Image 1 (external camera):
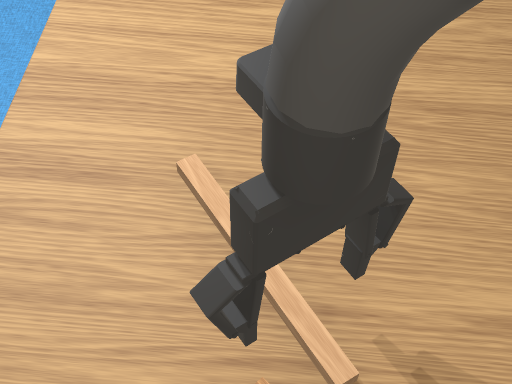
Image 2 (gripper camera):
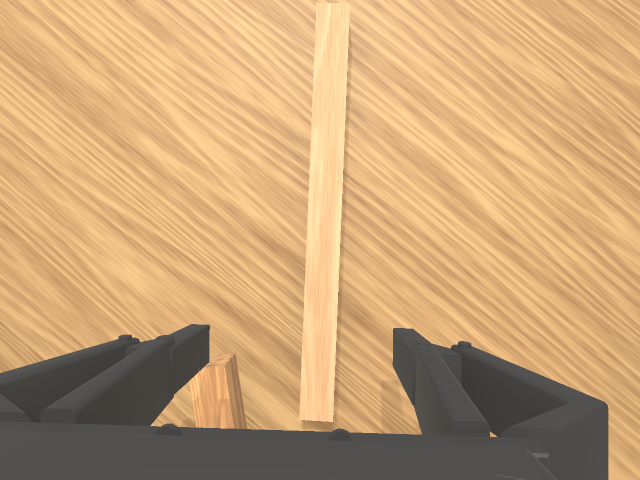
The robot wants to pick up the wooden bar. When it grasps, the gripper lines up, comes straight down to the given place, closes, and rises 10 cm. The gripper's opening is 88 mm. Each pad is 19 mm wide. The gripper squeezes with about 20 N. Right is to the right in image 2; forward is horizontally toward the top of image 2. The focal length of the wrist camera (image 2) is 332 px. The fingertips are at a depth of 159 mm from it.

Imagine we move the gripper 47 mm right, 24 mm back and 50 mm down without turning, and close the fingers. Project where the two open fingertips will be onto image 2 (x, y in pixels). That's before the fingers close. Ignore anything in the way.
(313, 359) and (455, 363)

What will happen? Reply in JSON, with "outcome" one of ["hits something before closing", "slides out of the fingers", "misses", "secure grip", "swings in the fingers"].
{"outcome": "hits something before closing"}
